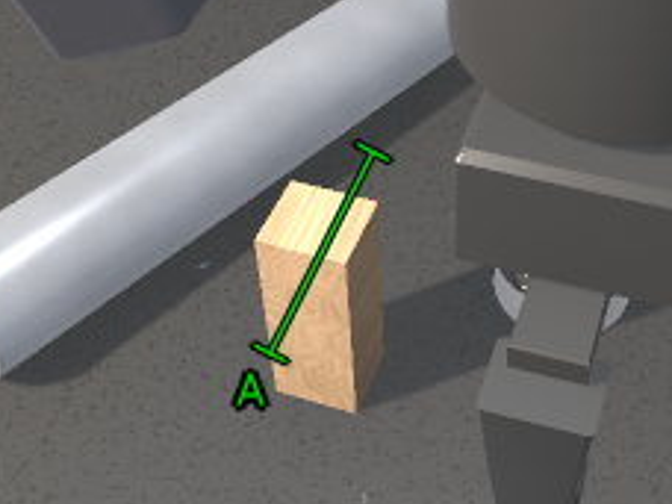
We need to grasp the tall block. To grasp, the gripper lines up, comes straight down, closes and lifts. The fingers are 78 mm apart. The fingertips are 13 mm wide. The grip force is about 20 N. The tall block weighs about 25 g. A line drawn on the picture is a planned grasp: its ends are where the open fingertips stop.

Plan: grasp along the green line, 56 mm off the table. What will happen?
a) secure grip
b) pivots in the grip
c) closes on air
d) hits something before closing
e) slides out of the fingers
a
